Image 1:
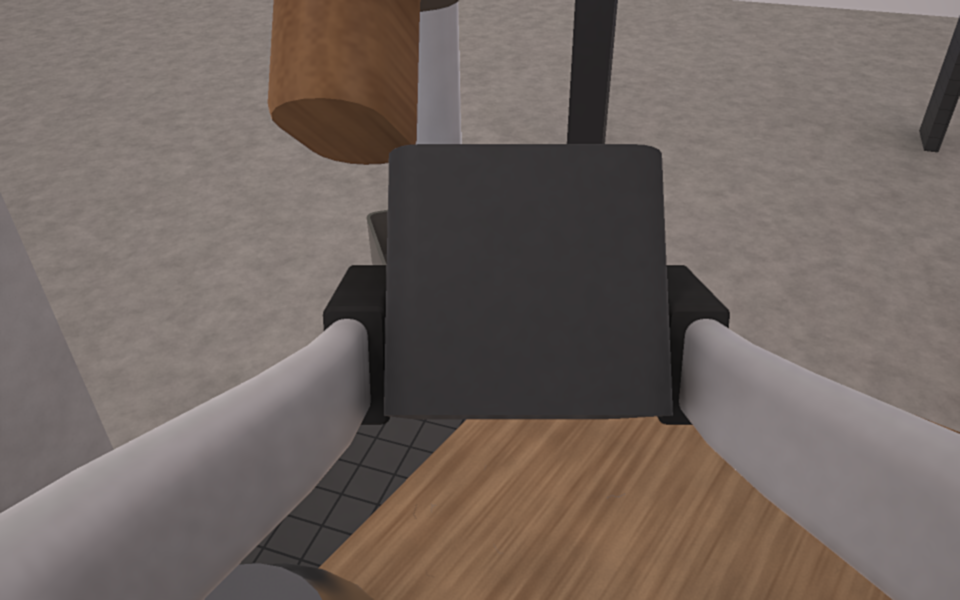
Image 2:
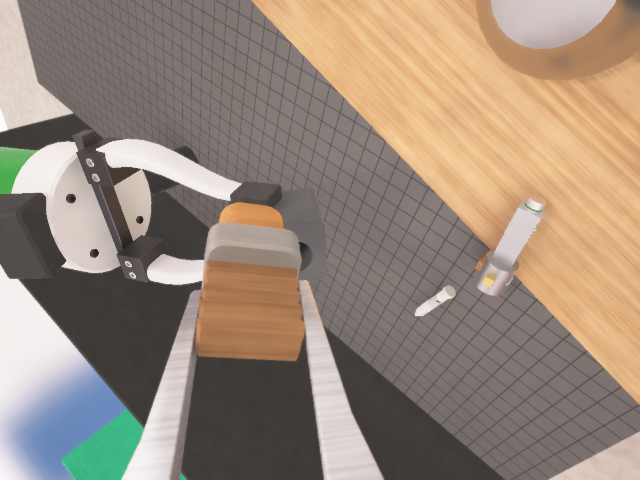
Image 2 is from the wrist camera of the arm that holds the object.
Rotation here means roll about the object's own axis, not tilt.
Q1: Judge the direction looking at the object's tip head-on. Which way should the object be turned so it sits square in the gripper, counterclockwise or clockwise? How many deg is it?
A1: clockwise, 13 degrees
